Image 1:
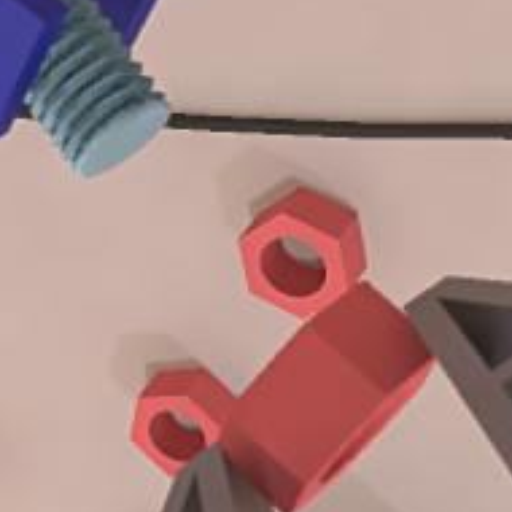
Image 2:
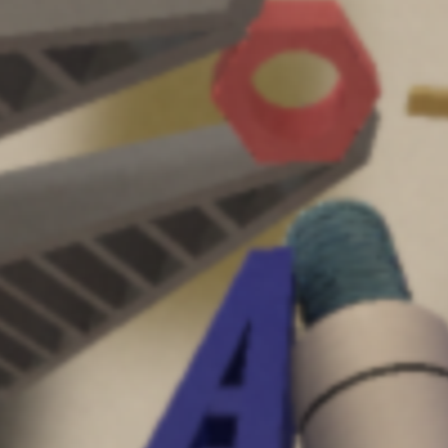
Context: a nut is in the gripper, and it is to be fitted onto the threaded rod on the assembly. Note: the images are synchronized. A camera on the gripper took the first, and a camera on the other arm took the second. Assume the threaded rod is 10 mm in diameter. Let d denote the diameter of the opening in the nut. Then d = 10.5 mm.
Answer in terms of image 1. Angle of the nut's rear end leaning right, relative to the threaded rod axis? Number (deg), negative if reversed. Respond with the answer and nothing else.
12
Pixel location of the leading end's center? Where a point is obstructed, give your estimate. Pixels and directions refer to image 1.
[286, 365]
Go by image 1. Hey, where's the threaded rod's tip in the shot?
[125, 142]
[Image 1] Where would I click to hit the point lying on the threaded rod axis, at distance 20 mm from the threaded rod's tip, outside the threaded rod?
[265, 335]
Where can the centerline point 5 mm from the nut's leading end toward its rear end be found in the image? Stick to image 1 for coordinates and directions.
[332, 406]
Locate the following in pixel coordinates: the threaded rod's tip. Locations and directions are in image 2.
[336, 236]
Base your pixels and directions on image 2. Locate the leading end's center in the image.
[296, 97]
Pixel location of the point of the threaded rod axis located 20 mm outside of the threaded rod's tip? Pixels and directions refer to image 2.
[301, 113]
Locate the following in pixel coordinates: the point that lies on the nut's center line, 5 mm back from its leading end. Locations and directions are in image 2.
[295, 78]
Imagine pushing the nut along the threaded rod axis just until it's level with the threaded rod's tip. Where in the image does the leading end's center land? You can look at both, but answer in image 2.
[335, 236]
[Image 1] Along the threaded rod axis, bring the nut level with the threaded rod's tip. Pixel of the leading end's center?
[124, 143]
